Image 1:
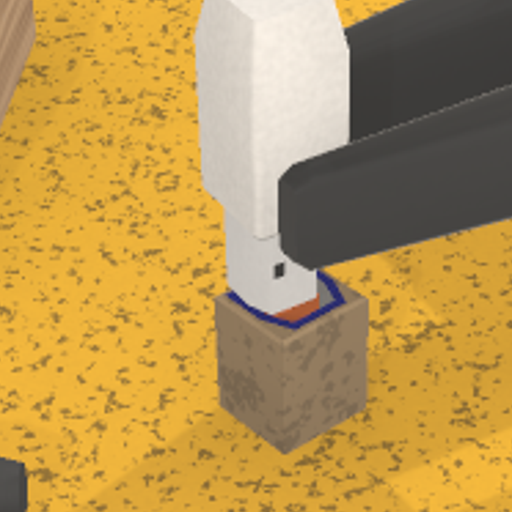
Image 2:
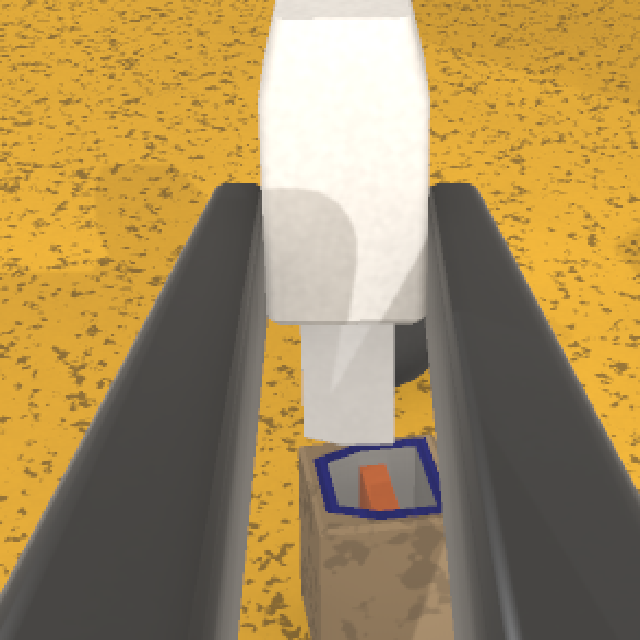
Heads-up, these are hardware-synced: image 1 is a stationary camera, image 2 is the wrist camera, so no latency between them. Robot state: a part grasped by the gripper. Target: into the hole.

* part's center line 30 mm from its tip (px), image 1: (271, 44)
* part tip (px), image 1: (276, 290)
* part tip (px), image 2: (348, 419)
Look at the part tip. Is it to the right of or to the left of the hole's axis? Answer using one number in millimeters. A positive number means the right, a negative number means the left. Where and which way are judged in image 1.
-1.6
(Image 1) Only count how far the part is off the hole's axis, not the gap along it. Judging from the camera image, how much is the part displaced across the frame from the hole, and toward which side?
1.6 mm toward the left
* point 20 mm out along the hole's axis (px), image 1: (288, 140)
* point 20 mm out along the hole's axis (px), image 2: (382, 264)
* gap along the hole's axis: 3.7 mm
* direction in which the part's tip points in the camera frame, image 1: [0.05, 0.72, 0.69]
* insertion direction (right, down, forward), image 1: [0.05, 0.73, 0.68]
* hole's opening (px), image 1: (291, 295)
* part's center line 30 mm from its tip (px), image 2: (343, 78)
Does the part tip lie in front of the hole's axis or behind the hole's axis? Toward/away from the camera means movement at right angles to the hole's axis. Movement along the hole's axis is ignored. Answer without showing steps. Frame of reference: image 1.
in front
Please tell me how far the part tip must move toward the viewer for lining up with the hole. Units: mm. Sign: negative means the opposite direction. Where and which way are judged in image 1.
-3.9
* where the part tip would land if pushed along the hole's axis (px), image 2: (348, 456)
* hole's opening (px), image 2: (379, 479)
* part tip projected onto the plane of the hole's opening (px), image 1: (276, 317)
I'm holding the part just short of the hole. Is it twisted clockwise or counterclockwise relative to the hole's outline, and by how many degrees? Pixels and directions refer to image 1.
Clockwise, 9 degrees.
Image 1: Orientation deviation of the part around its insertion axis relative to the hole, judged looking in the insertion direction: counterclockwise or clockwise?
clockwise
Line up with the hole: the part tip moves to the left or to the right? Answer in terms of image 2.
right
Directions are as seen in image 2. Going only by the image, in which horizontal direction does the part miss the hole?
Leftward
